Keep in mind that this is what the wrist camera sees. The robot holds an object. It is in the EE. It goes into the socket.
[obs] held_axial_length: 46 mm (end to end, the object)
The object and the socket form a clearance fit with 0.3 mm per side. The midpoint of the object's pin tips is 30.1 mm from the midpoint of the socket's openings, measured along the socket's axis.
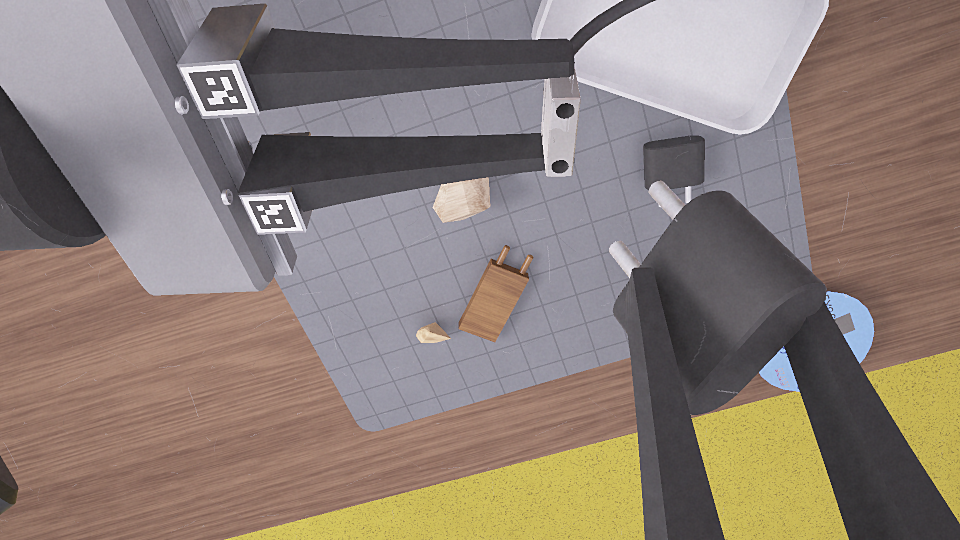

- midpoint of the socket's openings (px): (562, 139)
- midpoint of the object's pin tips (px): (634, 217)
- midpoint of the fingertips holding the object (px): (710, 281)
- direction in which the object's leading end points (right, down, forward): [-0.40, -0.68, 0.62]
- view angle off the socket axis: 37 deg
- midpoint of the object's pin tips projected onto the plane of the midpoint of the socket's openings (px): (617, 143)
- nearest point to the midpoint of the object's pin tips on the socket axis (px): (572, 213)

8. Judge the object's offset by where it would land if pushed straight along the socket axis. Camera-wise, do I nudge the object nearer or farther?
nearer

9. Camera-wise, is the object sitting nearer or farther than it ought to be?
farther

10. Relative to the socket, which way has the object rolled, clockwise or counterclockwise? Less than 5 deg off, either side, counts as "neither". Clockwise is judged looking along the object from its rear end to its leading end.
clockwise

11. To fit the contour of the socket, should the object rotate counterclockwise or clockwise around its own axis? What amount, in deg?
counterclockwise, 27 deg

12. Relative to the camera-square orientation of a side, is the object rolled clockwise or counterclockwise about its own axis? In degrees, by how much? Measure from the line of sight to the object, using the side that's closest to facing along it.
counterclockwise, 28 deg

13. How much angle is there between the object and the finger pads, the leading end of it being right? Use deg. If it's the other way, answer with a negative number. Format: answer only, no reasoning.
-23

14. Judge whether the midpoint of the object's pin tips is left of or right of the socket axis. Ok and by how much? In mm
right, 14.7 mm

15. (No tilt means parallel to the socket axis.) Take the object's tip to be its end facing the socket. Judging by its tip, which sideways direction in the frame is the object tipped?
Left

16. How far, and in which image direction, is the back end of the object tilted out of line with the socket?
22° to the right

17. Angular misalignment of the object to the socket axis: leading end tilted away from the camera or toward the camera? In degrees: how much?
toward, 7 deg

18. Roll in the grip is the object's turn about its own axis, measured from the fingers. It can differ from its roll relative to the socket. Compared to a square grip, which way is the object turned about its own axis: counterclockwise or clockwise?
clockwise
